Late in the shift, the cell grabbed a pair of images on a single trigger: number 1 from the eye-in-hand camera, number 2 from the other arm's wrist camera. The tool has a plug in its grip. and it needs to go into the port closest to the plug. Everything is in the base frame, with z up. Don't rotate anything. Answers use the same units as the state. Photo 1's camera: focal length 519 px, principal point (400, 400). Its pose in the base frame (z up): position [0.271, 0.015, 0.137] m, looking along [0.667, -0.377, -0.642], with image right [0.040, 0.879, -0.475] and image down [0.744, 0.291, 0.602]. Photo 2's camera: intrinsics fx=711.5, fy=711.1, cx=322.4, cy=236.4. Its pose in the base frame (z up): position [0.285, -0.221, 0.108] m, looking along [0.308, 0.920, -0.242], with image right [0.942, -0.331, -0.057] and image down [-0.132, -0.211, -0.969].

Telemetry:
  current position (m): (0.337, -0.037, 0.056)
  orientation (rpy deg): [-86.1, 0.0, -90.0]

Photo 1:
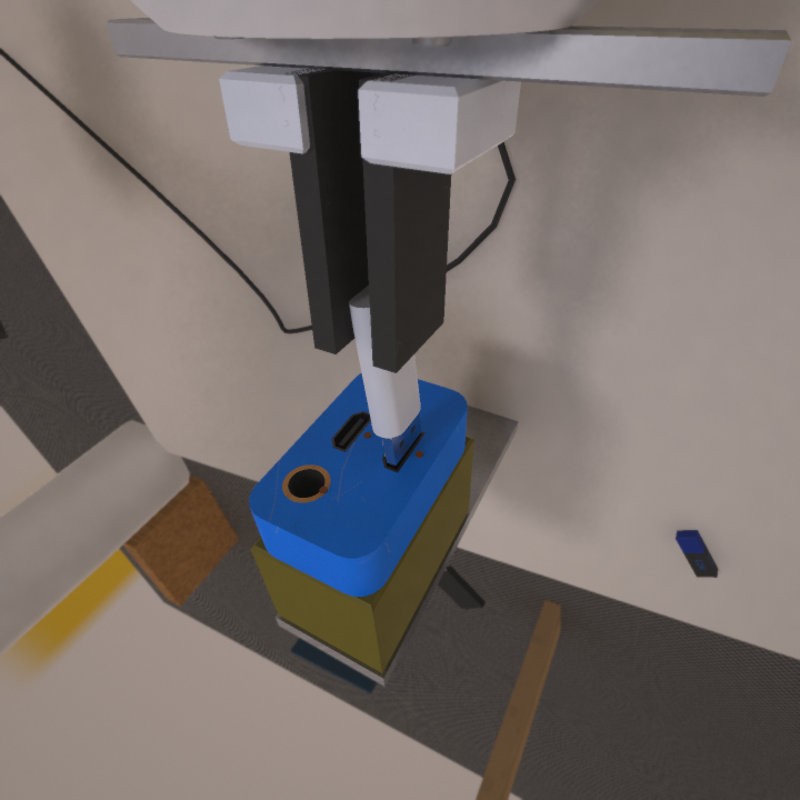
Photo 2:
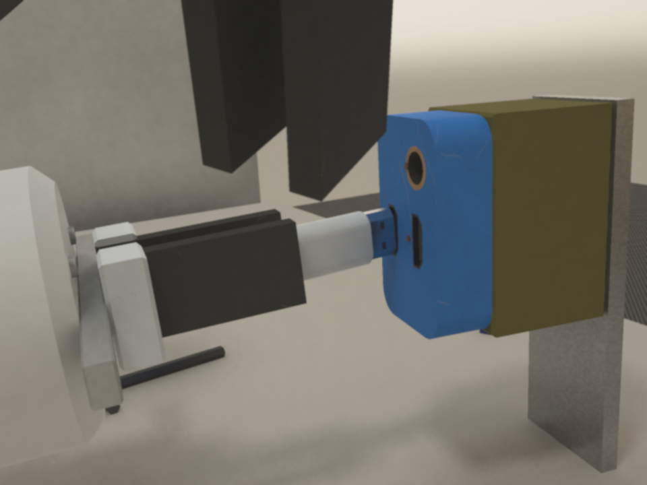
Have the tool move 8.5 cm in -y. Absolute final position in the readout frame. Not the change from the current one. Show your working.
Now at (0.337, -0.037, 0.056)
Move by (0.000, -0.085, 0.000)
x: 0.337 + 0.000 = 0.337
y: -0.037 - 0.085 = -0.122
z: 0.056 + 0.000 = 0.056
Answer: (0.337, -0.122, 0.056)
